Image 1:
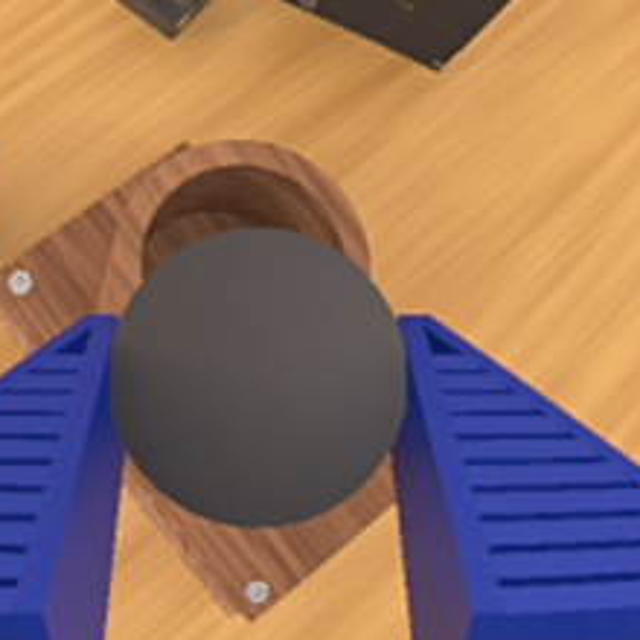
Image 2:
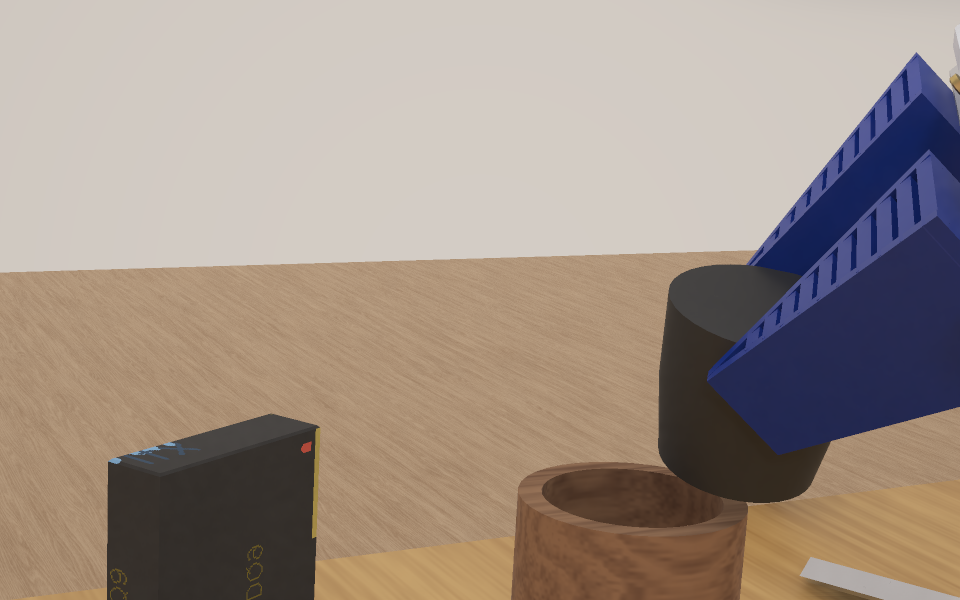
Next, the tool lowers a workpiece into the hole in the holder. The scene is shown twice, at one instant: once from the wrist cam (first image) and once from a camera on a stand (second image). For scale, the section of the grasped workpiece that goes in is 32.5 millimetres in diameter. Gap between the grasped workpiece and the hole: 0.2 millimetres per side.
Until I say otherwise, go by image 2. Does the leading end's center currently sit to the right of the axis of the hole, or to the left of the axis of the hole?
right

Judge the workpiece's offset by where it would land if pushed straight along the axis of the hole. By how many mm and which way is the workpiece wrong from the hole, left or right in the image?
17.6 mm right

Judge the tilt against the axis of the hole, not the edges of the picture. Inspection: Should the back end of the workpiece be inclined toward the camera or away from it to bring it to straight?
The back end should be inclined 13.4° away from the camera.

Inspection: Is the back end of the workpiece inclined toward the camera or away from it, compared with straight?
The back end is inclined 13.4° toward the camera.

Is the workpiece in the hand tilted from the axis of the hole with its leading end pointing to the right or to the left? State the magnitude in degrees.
left, 5.9 degrees

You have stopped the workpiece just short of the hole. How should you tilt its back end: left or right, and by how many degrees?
Left, 5.9°

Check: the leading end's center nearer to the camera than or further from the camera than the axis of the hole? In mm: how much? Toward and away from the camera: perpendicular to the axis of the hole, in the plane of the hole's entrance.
nearer, 0.6 mm
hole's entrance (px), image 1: (245, 264)
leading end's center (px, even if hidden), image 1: (261, 371)
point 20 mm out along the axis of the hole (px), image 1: (273, 235)
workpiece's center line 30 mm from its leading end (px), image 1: (257, 378)
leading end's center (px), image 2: (735, 459)
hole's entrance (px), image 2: (632, 496)
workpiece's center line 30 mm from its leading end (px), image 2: (769, 308)
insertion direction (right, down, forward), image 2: [-0.06, 0.98, 0.19]
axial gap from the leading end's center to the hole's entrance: 9.0 mm
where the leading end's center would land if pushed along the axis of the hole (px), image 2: (730, 507)
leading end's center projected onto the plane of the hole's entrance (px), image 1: (249, 377)

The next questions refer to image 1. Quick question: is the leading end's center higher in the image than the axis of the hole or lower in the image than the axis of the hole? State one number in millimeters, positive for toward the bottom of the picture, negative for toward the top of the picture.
17.6

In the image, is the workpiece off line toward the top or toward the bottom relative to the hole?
Toward the bottom
